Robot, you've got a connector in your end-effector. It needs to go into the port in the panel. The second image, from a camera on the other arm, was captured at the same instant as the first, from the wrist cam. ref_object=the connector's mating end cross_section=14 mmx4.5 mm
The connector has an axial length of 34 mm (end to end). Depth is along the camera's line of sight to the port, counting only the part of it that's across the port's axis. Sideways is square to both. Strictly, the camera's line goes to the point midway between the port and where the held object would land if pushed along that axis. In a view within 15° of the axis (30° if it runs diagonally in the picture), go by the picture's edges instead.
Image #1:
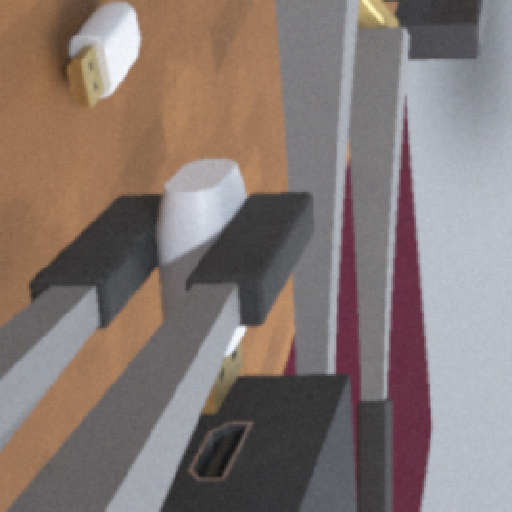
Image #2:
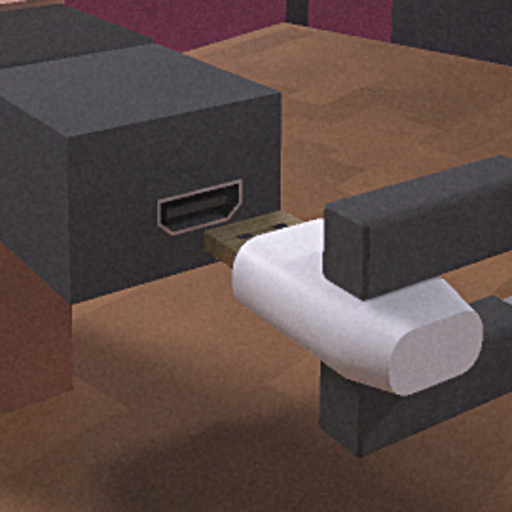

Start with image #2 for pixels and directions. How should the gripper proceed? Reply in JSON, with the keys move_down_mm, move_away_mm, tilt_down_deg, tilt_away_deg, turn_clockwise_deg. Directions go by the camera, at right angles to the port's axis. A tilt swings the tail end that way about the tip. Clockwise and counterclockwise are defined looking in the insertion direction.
{"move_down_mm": 0.0, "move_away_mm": 0.0, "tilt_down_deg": 0, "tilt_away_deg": 1, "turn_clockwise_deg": 0}

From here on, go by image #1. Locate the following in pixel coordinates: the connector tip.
(214, 390)

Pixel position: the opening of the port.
(219, 450)

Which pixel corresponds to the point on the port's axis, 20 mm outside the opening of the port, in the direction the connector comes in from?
(210, 329)

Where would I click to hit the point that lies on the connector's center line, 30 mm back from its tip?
(202, 201)

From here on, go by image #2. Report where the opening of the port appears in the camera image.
(200, 208)

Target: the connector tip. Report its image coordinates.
(242, 234)

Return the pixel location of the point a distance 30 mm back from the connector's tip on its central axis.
(407, 334)

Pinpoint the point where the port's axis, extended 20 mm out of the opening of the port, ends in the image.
(291, 263)

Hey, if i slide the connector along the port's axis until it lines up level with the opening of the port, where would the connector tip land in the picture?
(200, 208)

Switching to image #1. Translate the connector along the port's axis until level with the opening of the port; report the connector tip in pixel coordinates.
(219, 450)
